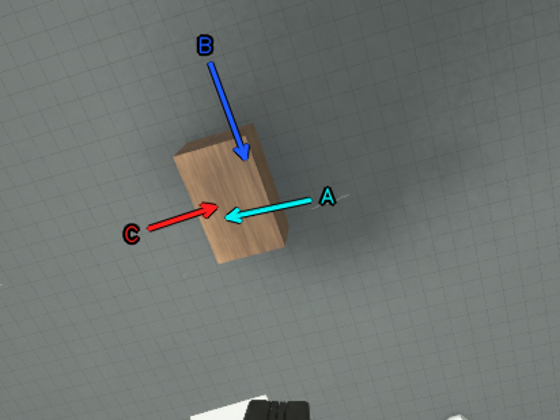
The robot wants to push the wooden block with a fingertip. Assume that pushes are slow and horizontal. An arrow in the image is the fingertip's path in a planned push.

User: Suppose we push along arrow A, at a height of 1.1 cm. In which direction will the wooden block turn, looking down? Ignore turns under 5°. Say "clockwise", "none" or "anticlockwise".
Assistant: clockwise
